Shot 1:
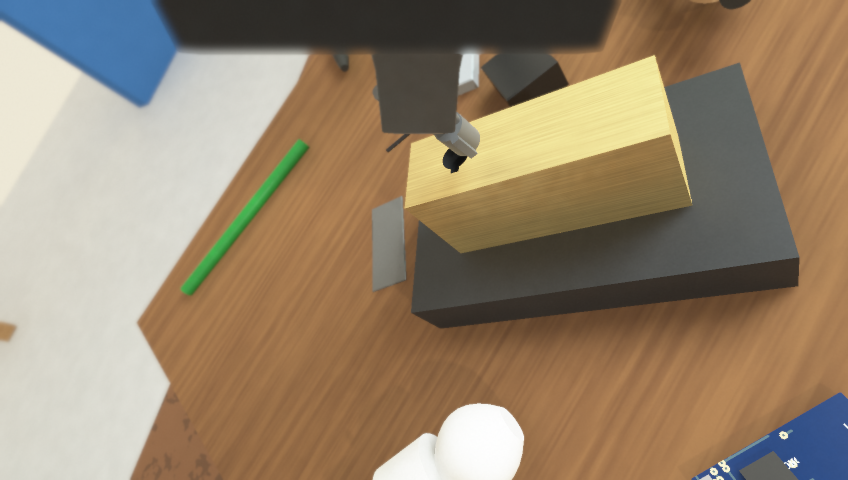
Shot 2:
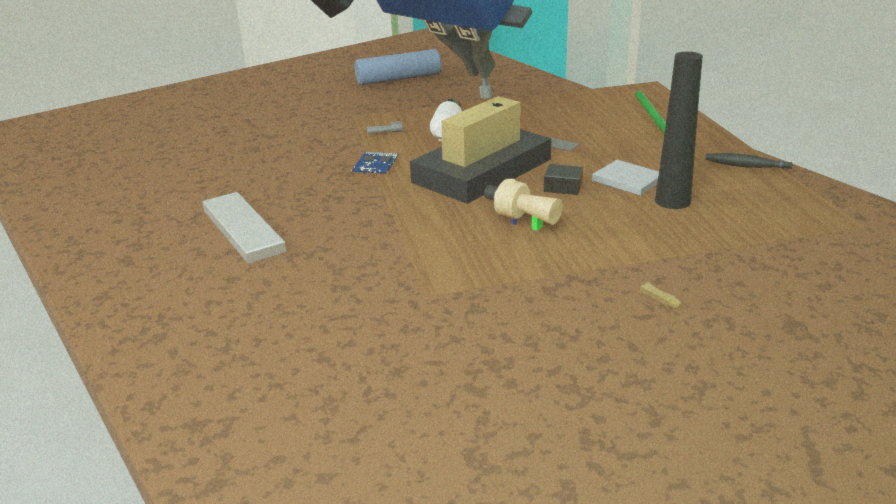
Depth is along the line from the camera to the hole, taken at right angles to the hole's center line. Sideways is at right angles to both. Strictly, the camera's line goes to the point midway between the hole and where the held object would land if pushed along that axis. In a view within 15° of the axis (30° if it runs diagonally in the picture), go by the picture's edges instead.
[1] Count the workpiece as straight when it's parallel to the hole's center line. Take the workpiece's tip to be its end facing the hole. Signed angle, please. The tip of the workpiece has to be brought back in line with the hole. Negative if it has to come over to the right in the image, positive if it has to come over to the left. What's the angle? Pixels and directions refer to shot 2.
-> 7.7°

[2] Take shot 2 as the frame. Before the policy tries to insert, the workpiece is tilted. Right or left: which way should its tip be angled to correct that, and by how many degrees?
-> Left, 7.7 degrees

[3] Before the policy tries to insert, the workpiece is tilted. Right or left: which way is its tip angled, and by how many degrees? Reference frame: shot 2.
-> Right, 7.7 degrees

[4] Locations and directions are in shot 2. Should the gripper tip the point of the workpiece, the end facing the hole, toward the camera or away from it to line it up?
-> Away from it

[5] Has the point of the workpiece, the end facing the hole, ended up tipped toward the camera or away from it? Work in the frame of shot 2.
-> Toward the camera

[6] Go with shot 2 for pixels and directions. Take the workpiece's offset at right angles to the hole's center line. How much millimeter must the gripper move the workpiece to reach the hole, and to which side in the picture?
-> 8.0 mm to the right

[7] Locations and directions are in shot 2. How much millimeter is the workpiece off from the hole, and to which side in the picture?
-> 8.0 mm to the left

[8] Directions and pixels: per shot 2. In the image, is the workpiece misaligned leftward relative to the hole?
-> Yes

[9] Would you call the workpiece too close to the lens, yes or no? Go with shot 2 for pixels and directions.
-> Yes

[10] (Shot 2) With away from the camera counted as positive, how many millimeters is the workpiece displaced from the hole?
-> -3.8 mm
